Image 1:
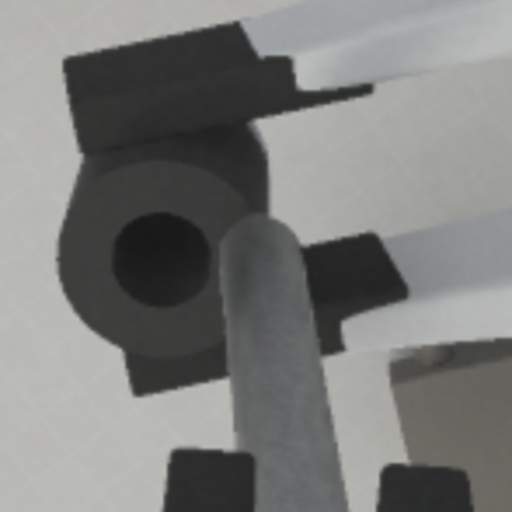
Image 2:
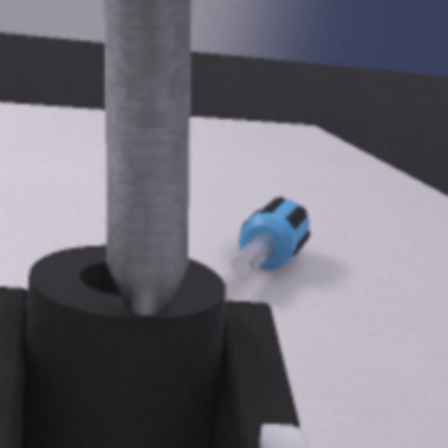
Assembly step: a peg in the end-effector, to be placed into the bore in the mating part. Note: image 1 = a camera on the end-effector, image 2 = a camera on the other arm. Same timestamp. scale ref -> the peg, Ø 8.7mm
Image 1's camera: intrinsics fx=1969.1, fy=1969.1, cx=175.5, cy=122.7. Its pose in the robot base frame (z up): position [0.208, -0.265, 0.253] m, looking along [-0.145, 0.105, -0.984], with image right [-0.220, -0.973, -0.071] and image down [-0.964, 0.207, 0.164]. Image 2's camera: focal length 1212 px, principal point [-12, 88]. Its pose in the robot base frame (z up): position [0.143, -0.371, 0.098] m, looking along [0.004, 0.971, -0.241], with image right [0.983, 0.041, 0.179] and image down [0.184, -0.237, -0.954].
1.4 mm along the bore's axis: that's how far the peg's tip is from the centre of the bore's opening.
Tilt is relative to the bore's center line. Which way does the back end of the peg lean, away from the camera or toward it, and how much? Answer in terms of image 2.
Toward the camera, 4 degrees.
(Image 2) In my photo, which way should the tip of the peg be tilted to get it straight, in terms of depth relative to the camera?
Toward the camera
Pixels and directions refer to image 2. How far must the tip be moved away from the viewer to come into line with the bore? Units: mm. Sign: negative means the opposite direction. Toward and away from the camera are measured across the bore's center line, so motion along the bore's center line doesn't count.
+10.7
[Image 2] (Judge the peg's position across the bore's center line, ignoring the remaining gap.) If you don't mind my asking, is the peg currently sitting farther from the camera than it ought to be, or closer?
closer
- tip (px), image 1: [257, 234]
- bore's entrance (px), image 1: [161, 260]
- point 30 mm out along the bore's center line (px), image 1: [142, 380]
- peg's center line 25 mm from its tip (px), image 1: [272, 341]
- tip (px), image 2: [147, 304]
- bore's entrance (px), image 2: [126, 278]
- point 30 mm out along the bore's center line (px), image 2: [142, 26]
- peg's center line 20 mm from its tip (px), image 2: [147, 128]
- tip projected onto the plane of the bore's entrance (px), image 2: [146, 316]
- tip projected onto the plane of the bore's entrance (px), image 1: [257, 229]
